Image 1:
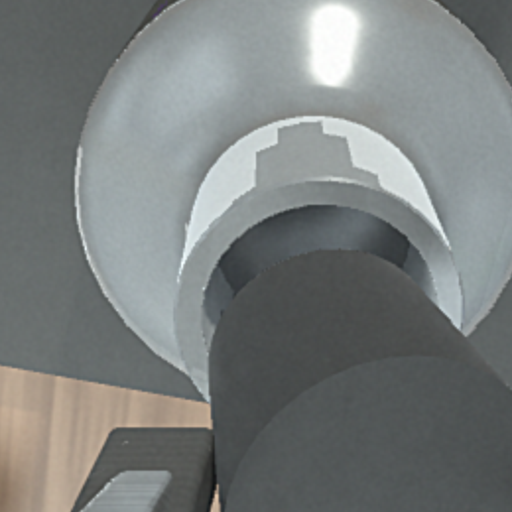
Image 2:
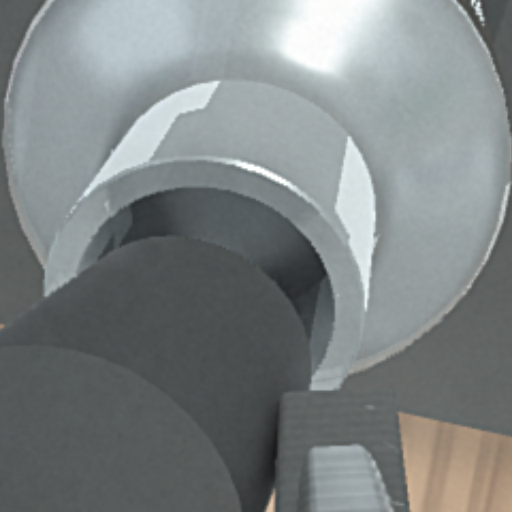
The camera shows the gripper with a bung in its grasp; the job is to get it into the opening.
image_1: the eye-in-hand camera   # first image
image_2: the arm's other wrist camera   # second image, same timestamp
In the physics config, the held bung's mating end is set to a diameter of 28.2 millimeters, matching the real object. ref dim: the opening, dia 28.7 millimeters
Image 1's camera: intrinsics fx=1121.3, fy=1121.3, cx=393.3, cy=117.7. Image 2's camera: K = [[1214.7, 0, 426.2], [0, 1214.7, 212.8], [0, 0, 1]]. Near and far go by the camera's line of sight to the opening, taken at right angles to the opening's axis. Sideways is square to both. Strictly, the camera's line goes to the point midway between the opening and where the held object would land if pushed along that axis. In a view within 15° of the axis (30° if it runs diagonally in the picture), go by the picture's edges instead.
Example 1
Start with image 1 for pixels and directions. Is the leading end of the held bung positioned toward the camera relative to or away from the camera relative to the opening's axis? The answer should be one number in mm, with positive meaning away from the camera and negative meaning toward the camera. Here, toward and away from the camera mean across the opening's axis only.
0.0

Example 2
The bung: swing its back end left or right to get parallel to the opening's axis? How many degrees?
Left, 9°

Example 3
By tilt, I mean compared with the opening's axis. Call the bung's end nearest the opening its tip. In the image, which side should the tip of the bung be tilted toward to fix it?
Right

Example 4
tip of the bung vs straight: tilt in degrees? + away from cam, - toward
-3°

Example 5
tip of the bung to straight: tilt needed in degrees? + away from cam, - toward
+3°
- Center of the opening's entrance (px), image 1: (321, 316)
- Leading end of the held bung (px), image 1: (325, 357)
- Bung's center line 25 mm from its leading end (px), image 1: (382, 486)
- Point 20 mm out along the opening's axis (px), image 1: (329, 396)
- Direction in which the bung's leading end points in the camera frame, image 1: [-0.27, -0.27, 0.92]
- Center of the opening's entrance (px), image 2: (204, 308)
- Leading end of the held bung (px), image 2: (186, 356)
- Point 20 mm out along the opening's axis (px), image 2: (169, 402)
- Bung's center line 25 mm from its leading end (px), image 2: (82, 490)
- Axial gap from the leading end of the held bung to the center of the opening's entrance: 10.9 mm
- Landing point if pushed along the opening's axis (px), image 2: (204, 308)
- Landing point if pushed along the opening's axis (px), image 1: (321, 316)
